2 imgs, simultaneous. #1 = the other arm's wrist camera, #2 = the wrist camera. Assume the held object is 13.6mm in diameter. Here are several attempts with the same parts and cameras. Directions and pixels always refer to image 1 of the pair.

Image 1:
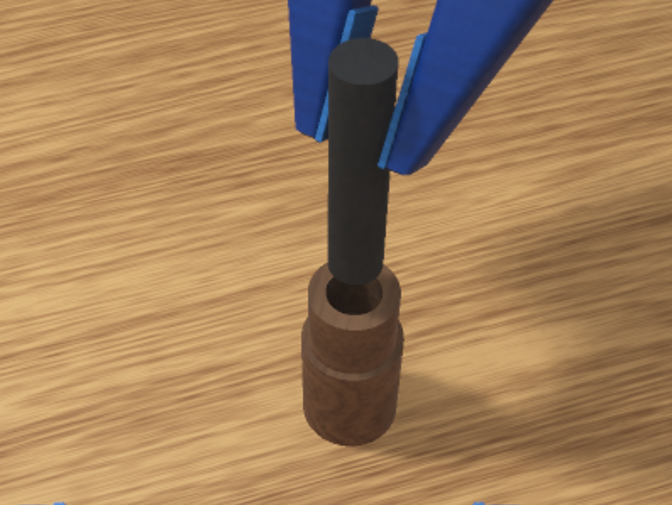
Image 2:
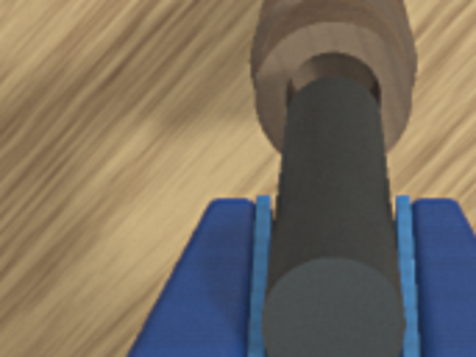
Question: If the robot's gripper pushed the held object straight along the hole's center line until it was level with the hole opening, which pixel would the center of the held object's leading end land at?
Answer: (354, 292)
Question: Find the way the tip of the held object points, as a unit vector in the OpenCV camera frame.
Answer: [0.04, 0.58, 0.82]

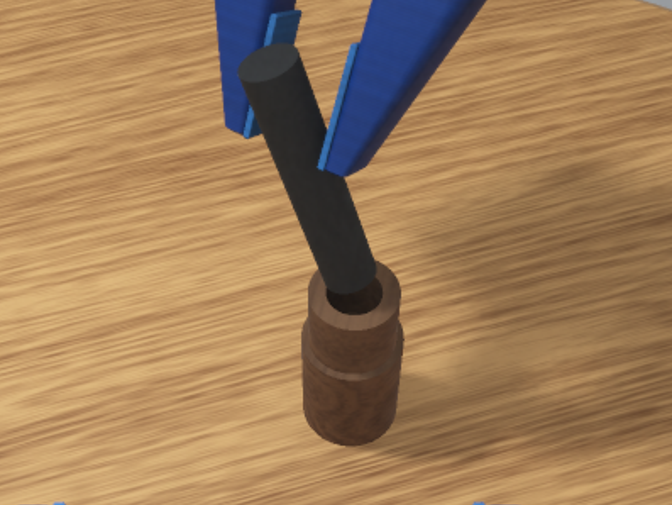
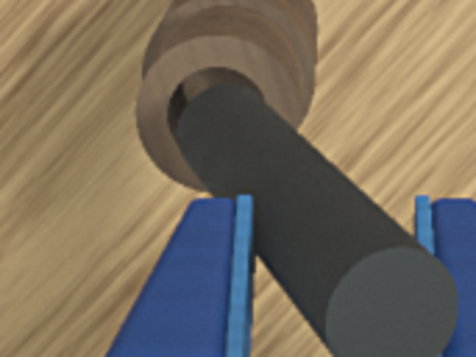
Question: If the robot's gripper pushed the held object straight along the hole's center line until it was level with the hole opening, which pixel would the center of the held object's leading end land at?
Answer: (349, 288)
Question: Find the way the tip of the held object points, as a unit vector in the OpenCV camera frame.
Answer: [0.32, 0.67, 0.67]

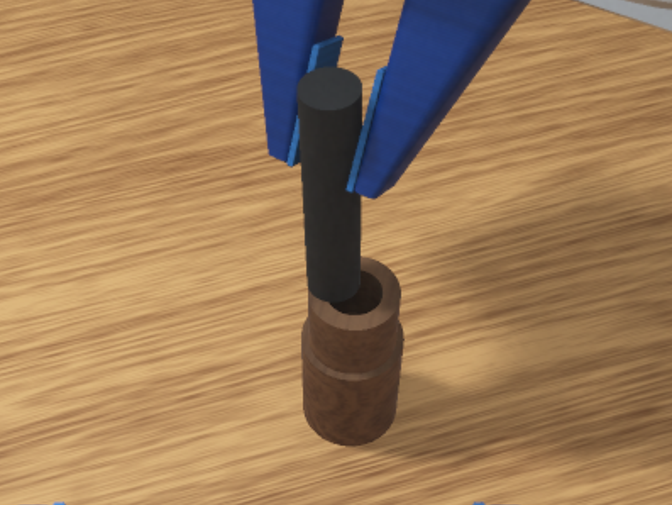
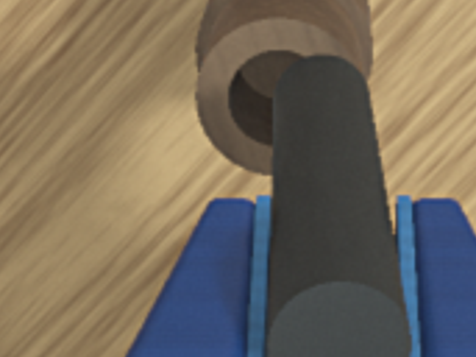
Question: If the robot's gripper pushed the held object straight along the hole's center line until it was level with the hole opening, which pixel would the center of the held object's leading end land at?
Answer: (333, 282)
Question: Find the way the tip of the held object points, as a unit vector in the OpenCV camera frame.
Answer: [0.06, 0.60, 0.80]

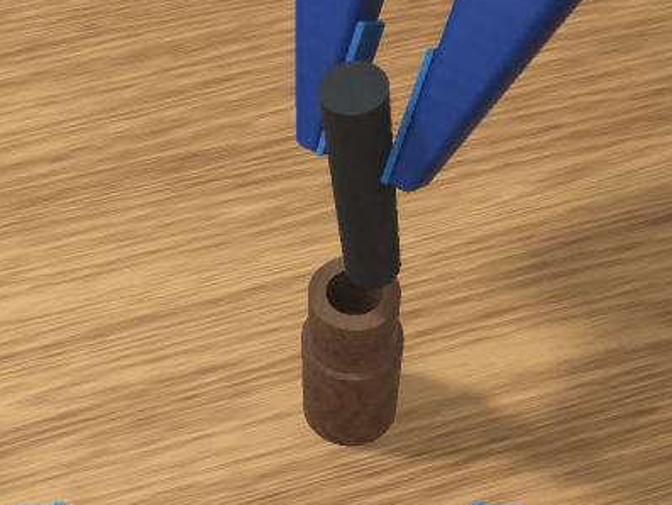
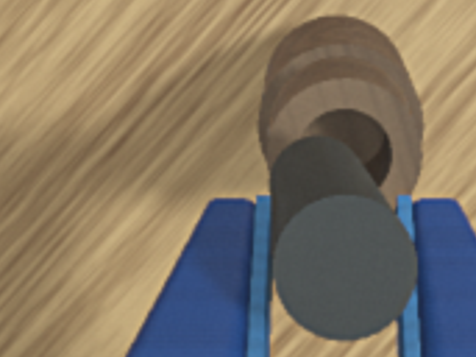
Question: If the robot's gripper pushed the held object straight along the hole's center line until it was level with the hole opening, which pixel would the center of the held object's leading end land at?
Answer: (370, 296)
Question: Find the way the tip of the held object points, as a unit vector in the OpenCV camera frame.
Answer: [0.14, 0.49, 0.86]

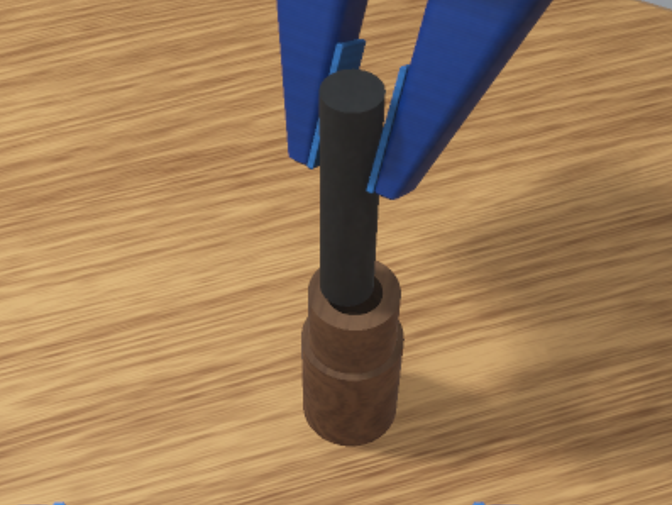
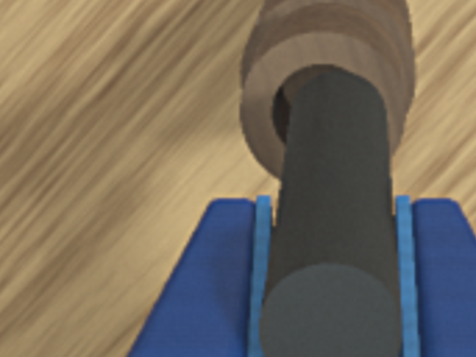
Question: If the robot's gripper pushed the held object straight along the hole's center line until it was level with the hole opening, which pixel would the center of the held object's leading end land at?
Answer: (346, 287)
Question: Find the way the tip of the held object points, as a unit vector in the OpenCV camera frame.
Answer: [0.04, 0.61, 0.80]
